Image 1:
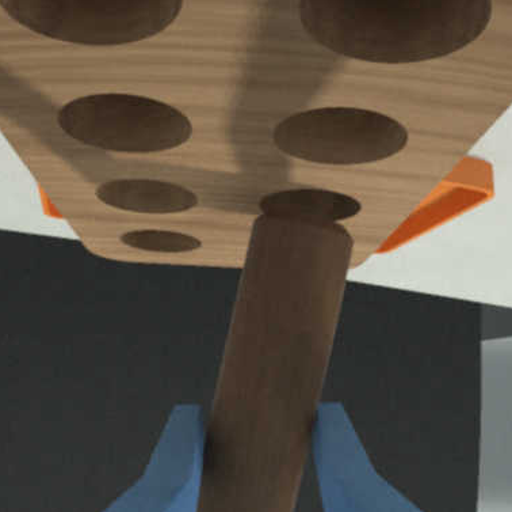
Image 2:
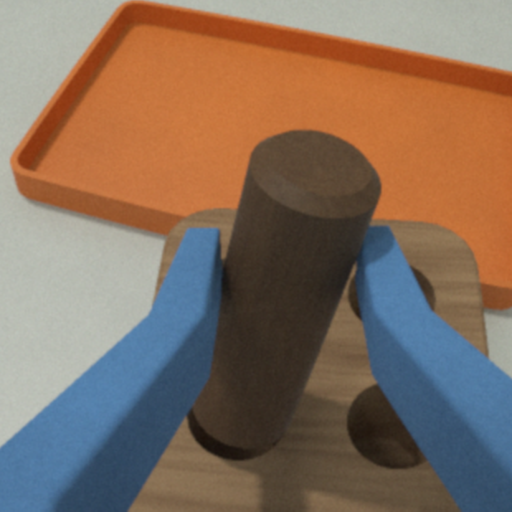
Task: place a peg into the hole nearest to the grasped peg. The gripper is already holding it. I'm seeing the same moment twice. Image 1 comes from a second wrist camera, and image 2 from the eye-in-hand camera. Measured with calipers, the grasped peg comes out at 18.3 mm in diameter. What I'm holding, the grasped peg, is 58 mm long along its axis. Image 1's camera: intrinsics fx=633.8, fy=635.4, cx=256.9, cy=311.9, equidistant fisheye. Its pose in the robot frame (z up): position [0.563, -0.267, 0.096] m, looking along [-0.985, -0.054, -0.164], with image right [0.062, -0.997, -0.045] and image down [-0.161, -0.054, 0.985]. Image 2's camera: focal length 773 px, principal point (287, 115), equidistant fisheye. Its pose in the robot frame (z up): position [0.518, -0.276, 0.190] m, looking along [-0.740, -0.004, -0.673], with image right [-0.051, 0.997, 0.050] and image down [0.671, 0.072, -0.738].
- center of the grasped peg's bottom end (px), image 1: (306, 220)
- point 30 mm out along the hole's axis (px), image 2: (236, 331)
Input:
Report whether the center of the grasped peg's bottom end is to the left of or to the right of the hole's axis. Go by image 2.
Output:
right
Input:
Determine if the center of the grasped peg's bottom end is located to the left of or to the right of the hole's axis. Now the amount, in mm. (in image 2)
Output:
right, 0.6 mm
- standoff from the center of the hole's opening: 2.7 mm
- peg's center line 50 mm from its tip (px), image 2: (306, 205)
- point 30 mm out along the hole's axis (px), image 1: (304, 374)
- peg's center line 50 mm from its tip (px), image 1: (245, 491)
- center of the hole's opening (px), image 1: (310, 207)
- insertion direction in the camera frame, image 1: [0.04, -0.99, 0.16]
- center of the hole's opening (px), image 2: (237, 415)
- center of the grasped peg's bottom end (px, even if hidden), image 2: (240, 412)
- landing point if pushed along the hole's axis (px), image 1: (306, 205)
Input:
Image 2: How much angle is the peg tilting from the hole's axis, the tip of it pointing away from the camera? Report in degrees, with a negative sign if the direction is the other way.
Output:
-9.2
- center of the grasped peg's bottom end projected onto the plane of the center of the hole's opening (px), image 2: (240, 418)
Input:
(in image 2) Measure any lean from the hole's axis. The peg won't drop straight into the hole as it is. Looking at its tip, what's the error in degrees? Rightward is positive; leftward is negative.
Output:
-10.2°
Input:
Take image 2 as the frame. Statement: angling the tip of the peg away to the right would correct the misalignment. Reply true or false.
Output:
true
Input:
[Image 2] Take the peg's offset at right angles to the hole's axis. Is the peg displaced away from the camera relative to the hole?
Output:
No
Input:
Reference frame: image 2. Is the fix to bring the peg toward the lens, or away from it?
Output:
Away from the lens, 0.7 mm.
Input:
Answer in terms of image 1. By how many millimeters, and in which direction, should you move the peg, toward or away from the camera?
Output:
0.7 mm away from the camera
